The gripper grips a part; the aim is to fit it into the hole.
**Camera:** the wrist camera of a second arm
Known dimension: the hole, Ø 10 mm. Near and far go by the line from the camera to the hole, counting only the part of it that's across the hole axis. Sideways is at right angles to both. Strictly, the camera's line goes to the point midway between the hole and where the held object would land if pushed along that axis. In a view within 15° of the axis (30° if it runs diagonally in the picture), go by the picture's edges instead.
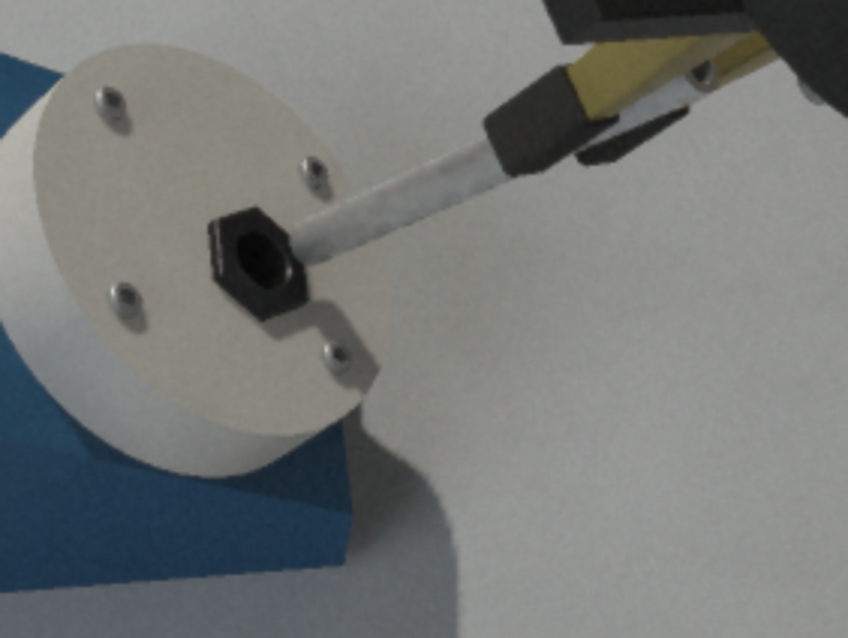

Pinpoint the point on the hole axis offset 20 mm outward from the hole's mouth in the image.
(342, 199)
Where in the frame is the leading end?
(307, 243)
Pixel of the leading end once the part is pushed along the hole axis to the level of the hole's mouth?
(295, 253)
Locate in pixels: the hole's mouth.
(263, 259)
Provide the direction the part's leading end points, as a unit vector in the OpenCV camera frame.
[-0.65, 0.22, 0.73]
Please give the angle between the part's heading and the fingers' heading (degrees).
10°
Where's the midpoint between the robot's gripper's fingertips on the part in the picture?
(549, 141)
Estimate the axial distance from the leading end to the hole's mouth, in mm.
3.2 mm
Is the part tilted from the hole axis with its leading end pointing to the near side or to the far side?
far side
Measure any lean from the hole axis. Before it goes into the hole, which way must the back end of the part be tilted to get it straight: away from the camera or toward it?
The back end must be tilted 6° away from the camera.
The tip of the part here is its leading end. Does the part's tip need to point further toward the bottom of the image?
Yes
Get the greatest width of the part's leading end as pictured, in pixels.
47 px
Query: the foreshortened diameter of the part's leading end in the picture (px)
33 px
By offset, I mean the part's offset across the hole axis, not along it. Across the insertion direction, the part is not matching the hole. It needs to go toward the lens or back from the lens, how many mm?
Toward the lens, 7.0 mm.
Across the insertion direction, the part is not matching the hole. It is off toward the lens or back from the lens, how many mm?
Back from the lens, 7.0 mm.
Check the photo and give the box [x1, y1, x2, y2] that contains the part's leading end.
[289, 221, 325, 266]
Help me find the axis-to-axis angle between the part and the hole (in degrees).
11°
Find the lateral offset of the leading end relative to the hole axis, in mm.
7.3 mm
